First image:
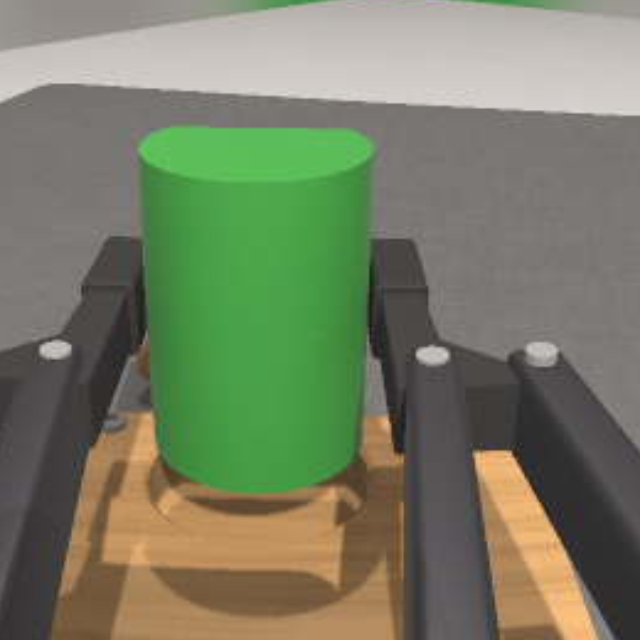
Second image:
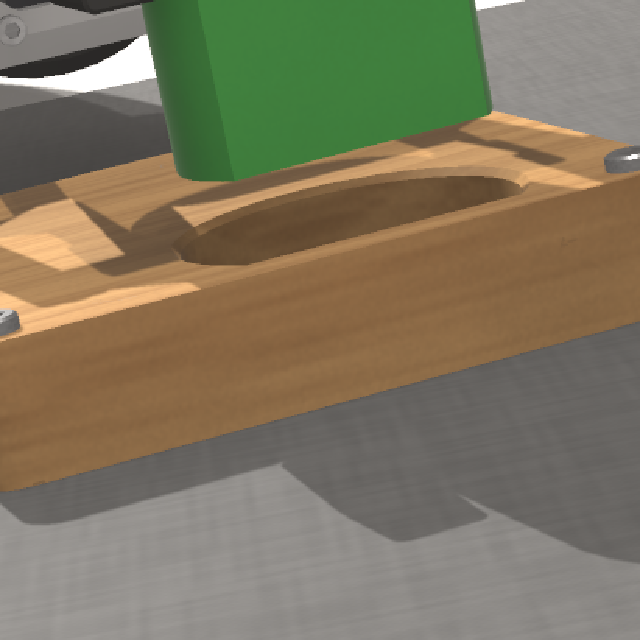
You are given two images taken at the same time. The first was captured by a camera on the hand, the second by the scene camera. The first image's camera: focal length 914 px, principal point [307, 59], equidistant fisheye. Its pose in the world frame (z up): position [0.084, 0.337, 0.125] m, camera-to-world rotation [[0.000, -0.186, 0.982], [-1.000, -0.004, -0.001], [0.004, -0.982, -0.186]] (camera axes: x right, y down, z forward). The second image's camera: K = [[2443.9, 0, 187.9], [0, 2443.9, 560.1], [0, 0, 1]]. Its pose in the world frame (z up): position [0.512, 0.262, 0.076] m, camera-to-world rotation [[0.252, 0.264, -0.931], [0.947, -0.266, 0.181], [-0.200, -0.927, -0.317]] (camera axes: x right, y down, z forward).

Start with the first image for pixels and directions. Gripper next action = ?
It's lined up and straight, so guide it straight in.
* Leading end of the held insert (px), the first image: [258, 431]
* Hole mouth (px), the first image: [258, 471]
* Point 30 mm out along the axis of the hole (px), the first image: [255, 337]
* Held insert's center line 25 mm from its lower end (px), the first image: [257, 314]
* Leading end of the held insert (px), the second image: [333, 138]
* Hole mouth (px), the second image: [348, 213]
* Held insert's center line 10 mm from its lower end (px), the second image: [317, 56]
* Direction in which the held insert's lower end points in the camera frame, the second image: [0.21, 0.93, 0.32]
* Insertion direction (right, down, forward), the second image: [0.20, 0.93, 0.32]
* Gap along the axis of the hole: 9 mm
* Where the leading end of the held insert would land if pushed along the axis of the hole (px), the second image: [347, 214]
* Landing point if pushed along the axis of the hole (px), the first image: [259, 471]
